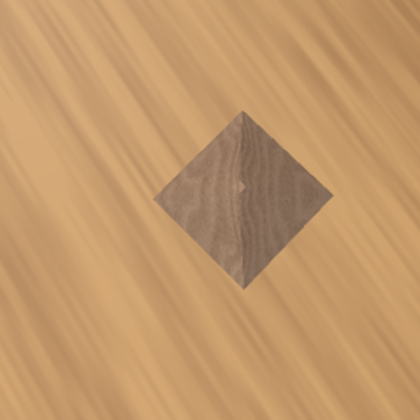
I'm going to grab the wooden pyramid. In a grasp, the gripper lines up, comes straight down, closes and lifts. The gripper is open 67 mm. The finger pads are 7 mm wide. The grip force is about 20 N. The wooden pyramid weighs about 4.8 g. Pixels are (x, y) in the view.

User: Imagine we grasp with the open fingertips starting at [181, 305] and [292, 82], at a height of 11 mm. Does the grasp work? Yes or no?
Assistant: No
